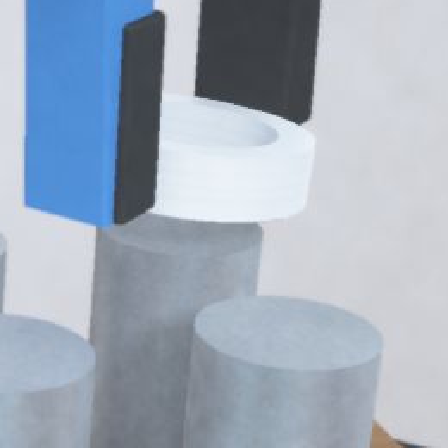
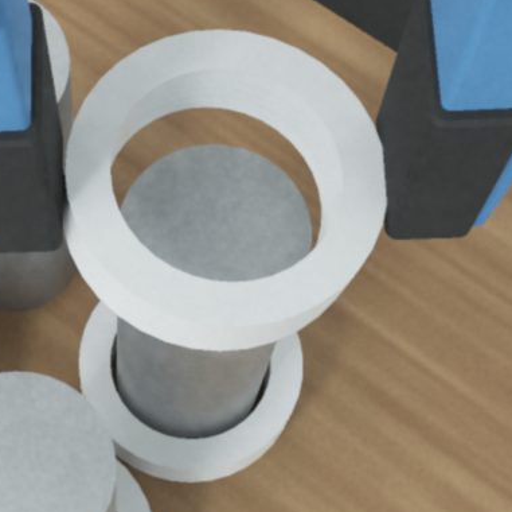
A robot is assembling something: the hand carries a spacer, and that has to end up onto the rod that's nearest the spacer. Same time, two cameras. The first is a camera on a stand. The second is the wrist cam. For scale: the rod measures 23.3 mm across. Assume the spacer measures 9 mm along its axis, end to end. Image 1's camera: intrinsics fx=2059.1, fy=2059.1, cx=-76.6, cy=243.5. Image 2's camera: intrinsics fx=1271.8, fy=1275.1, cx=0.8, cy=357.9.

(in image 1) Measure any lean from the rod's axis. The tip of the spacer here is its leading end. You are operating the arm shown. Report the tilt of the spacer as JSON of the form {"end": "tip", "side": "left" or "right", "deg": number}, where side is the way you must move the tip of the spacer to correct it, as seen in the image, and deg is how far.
{"end": "tip", "side": "right", "deg": 3.4}
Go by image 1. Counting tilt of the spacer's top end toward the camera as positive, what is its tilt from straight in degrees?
-4.5°
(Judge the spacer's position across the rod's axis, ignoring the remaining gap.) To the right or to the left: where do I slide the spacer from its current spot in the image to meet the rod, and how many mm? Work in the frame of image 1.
To the right, 0.8 mm
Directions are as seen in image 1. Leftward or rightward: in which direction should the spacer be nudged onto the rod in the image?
Rightward
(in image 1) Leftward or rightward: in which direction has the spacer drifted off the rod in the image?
Leftward
